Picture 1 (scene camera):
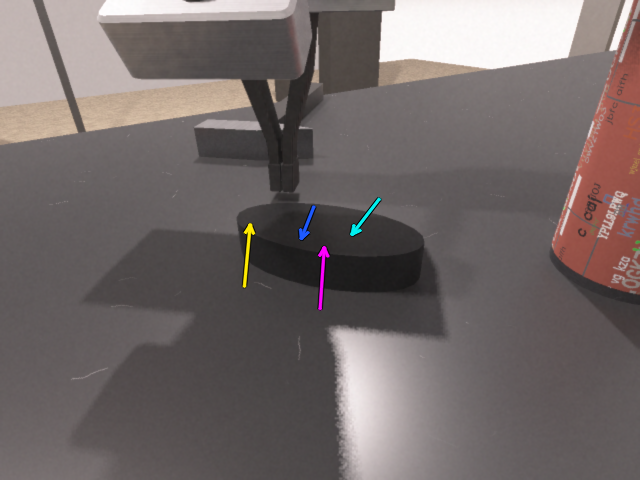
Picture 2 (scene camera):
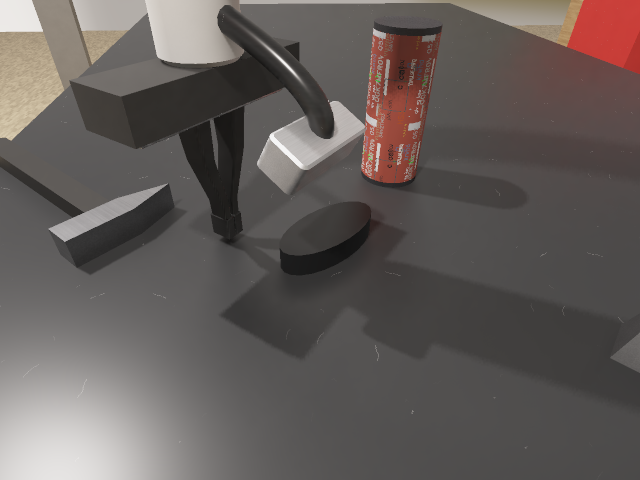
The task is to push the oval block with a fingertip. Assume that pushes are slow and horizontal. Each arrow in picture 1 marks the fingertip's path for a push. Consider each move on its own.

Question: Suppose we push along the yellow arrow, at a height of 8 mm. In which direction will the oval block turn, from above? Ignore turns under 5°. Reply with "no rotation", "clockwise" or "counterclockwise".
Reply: clockwise

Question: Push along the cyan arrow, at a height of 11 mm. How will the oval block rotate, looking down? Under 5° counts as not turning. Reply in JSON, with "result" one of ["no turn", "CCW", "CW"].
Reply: {"result": "CW"}
